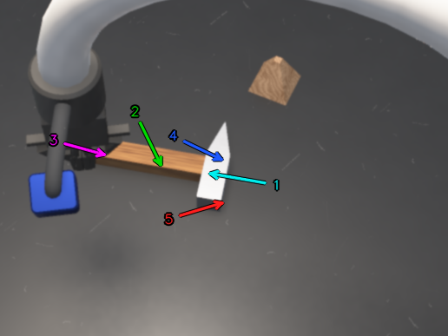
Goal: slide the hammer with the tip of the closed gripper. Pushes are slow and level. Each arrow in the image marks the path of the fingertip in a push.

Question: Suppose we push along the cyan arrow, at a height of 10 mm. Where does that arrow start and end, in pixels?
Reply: From [264, 183] to [210, 173]

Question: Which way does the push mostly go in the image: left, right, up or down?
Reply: left

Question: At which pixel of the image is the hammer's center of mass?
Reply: [208, 171]

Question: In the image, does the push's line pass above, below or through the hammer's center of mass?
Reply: Through it

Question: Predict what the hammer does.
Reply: It slides along with almost no turn.
